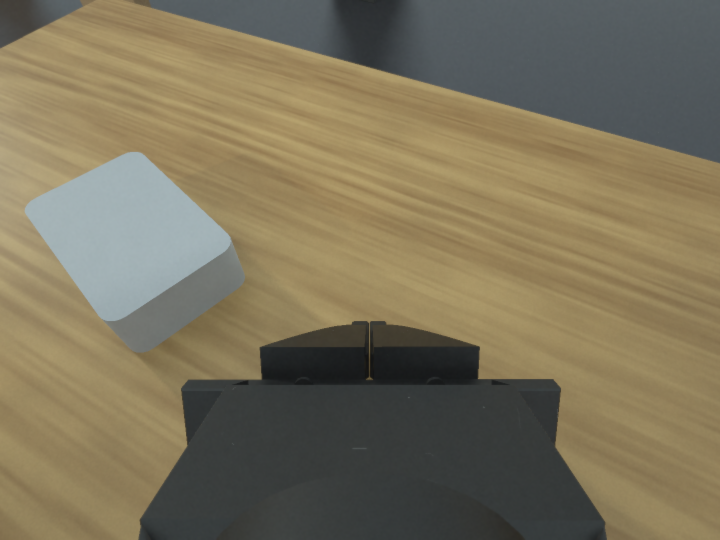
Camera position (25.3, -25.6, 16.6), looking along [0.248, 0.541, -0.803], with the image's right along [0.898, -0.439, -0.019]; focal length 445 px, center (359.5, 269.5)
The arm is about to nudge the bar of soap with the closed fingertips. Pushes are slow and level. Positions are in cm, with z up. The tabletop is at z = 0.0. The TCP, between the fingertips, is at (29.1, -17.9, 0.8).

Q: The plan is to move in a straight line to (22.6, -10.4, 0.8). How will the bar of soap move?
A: It slides along with almost no turn.
